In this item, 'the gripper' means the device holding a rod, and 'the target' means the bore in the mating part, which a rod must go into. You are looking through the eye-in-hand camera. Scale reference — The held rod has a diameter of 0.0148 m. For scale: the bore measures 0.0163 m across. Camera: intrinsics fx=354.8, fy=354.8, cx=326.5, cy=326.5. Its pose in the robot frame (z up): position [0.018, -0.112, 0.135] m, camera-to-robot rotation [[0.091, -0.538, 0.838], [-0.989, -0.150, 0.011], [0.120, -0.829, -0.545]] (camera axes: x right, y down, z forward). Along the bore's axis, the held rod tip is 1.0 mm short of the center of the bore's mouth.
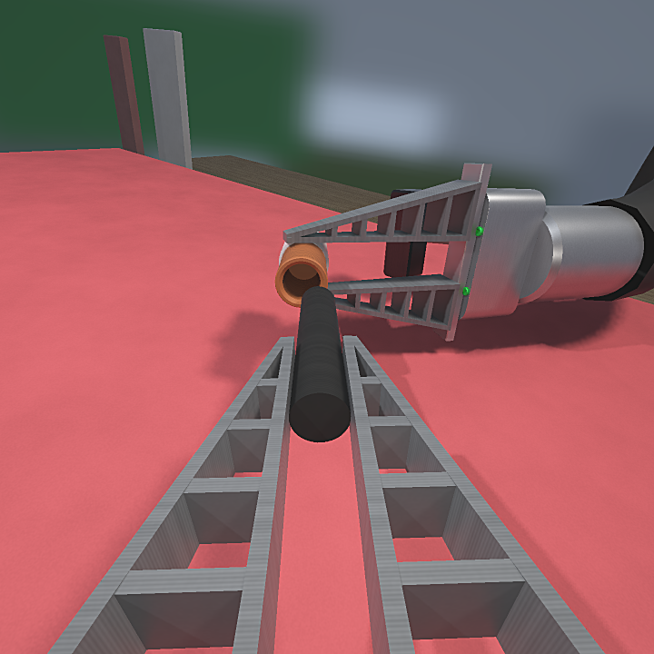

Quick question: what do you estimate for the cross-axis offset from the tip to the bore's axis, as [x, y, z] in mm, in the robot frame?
[0.3, 8.0, 7.4]
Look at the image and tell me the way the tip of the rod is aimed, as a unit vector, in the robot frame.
[0.98, 0.10, -0.15]
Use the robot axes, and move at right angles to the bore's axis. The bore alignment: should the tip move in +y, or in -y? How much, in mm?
8 mm +y
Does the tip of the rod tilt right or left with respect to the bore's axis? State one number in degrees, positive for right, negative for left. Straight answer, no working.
0
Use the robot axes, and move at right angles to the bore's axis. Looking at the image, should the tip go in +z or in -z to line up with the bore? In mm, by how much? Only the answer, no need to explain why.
7 mm +z
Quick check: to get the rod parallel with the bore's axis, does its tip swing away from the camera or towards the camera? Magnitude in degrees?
0°
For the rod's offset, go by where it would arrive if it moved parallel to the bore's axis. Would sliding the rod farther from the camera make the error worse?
Yes
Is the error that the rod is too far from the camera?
Yes
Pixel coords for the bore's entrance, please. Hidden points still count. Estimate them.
x=301, y=283
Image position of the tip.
x=318, y=302
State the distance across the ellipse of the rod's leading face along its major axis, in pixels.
34
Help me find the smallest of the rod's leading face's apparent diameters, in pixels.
32
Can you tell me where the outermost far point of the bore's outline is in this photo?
x=300, y=301
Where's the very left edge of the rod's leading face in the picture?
x=301, y=301
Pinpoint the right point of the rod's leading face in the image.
x=335, y=303
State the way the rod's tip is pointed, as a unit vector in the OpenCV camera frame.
[-0.03, -0.42, 0.91]
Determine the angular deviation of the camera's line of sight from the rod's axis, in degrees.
21
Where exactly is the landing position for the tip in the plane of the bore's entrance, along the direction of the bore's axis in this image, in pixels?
x=318, y=301
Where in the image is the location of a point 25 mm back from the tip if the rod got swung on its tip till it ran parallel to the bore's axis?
x=318, y=326
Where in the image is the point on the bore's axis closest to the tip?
x=301, y=284
